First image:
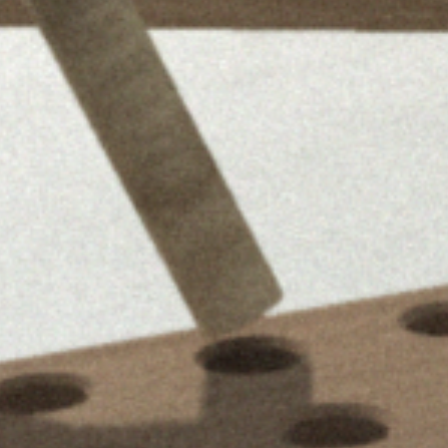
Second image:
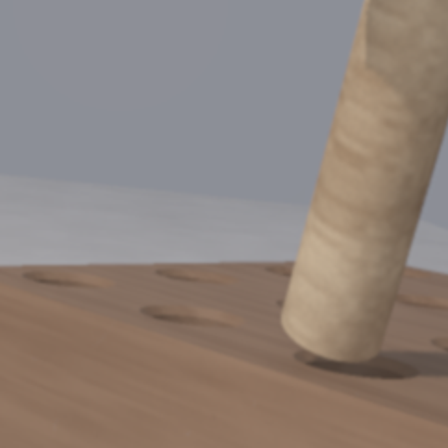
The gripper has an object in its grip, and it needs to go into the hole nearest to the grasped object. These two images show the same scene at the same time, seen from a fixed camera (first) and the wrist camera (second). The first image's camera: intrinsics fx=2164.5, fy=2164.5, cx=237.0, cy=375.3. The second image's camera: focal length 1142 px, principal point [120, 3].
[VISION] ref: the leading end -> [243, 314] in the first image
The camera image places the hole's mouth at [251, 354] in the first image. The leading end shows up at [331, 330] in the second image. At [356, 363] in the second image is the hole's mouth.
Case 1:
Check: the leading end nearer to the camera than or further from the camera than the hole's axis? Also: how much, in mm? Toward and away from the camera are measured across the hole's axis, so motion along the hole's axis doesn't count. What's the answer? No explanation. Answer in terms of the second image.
3.4 mm nearer
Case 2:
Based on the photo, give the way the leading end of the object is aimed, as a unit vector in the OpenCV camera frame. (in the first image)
[0.45, 0.85, 0.25]
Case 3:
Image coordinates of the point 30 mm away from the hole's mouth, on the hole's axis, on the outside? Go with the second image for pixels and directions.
[373, 139]
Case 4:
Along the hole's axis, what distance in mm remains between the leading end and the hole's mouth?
4.5 mm
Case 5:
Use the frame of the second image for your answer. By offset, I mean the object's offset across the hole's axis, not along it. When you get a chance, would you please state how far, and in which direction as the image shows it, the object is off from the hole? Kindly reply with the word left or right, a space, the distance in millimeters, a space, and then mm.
left 3.6 mm
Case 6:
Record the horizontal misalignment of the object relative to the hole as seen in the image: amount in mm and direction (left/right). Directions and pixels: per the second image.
3.6 mm left
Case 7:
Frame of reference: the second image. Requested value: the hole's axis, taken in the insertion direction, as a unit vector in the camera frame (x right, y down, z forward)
[-0.10, 0.99, -0.09]
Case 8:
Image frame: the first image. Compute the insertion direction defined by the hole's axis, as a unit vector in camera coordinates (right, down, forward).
[0.06, 0.94, 0.34]
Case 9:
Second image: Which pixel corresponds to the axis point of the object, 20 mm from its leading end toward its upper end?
[368, 196]
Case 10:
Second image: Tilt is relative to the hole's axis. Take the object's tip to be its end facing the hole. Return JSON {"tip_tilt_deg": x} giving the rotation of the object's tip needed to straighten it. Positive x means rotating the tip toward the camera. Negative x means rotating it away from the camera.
{"tip_tilt_deg": 22}
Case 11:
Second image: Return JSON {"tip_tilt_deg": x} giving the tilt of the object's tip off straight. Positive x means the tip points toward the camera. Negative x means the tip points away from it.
{"tip_tilt_deg": -22}
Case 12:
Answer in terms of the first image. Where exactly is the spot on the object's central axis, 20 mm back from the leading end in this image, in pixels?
[179, 193]
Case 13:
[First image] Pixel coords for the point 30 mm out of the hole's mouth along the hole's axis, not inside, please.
[238, 149]
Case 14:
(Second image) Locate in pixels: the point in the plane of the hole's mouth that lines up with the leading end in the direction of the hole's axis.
[328, 364]
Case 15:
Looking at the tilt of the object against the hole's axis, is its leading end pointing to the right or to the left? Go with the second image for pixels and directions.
left
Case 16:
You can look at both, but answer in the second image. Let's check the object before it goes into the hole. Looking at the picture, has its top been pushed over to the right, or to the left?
Right
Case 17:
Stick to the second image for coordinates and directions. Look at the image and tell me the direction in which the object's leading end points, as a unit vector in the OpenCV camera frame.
[-0.18, 0.93, 0.31]
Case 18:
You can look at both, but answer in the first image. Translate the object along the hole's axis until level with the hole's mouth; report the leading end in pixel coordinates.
[245, 343]
